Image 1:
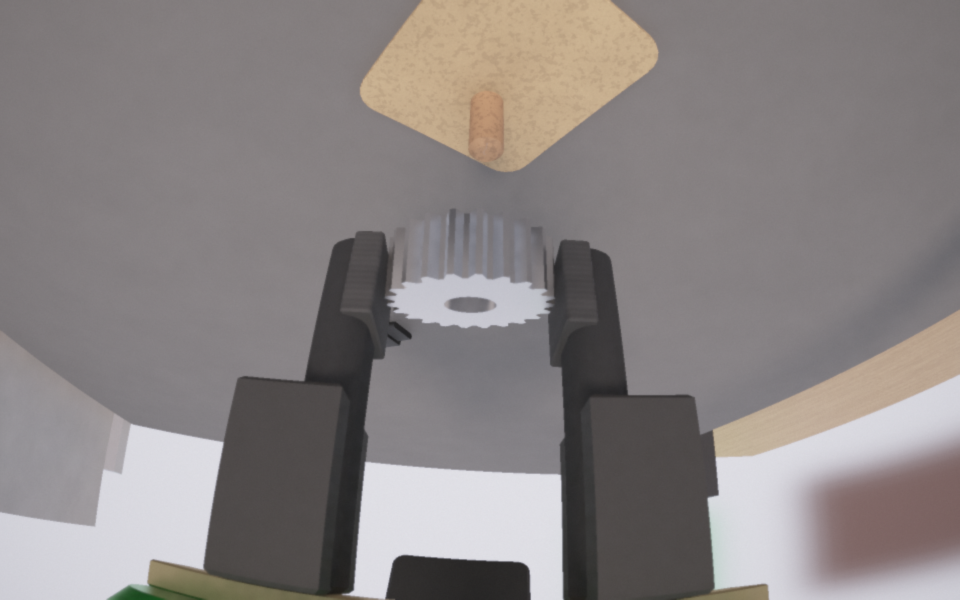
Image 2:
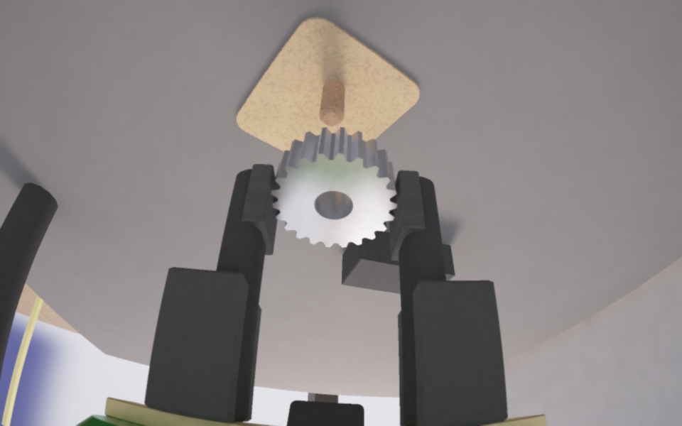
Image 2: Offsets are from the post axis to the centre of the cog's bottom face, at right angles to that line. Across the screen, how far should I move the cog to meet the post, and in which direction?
3 mm to the left
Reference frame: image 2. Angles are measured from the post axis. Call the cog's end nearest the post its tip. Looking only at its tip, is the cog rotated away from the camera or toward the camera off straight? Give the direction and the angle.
Away from the camera, 9°
